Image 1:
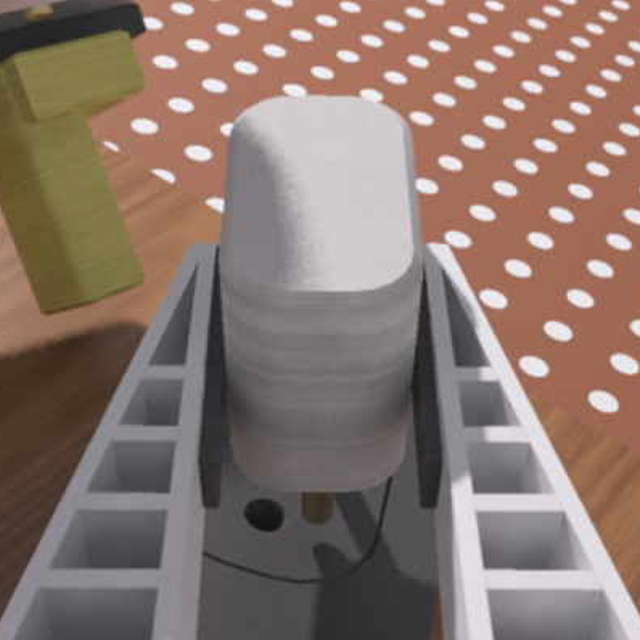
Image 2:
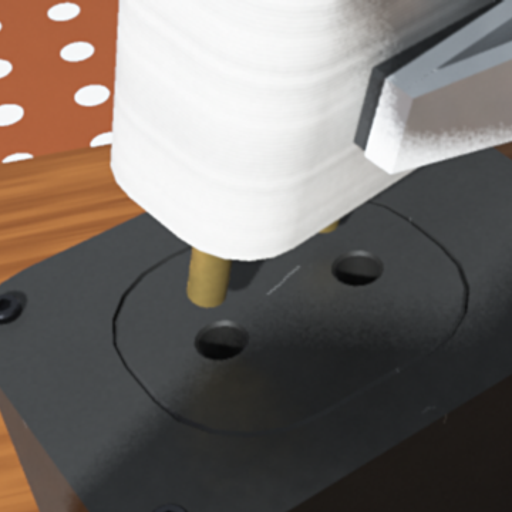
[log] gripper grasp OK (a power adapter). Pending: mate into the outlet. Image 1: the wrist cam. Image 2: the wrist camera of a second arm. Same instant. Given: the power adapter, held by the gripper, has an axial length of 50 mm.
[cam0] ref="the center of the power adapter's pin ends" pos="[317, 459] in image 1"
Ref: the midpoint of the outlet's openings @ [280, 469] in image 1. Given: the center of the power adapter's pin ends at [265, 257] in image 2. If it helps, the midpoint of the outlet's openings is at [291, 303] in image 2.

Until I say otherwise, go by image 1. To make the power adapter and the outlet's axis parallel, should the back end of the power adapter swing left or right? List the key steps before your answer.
Tip at [317, 459]
30 mm back along its center line: [319, 310]
If it were straight, that would be at [367, 296]
The difference has a component of 42.1 px left
At about 7.9 px/mm, that's 42.1 / 7.9 = 5.3 mm
Its back end leans asin(5.3 / 30) = 10° that way, so its tip points right
So: right

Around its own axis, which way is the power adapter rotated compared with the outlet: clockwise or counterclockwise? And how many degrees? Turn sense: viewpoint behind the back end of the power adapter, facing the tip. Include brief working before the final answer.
Across its tip, its midline runs from [302, 459] to [331, 459]
Matched to the outlet, that would run from [302, 456] to [331, 461]
So it's rolled about 12° counterclockwise
So: counterclockwise, 12°

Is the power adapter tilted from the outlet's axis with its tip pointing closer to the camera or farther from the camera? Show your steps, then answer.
Tip at [317, 459]
30 mm back along its center line: [319, 310]
If it were straight, that would be at [367, 296]
The difference has a component of 21.5 px closer to the camera
At about 4.65 px/mm, that's 21.5 / 4.65 = 4.6 mm
Its back end leans asin(4.6 / 30) = 9° that way, so its tip points farther from the camera
So: farther

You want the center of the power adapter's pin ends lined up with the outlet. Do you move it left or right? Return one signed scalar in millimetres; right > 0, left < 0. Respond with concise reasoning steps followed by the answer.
Tip at [317, 459], outlet at [280, 469]
Gap along the axis ≈ 3.9 mm
Pushed straight in, it lands at [311, 477]
Its miss has a component of 31.7 px right
Scale that way ≈ 6.89 px/mm
Offset = 31.7 / 6.89 = 4.6 mm
So: -4.6
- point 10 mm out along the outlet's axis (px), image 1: [294, 419]
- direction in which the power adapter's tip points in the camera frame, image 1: [-0.01, 0.71, 0.71]
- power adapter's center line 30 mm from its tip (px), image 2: [309, 38]
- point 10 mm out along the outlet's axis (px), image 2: [284, 237]
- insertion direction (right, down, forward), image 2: [0.05, 0.69, 0.73]
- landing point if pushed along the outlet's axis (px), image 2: [268, 282]

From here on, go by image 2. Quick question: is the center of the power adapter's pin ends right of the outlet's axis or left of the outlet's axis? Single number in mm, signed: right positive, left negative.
-2.4

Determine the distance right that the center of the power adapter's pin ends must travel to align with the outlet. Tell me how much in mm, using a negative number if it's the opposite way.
2.4

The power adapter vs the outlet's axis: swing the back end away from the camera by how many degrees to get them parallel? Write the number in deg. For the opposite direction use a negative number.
4

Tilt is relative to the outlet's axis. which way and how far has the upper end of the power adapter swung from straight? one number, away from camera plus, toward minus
-4°
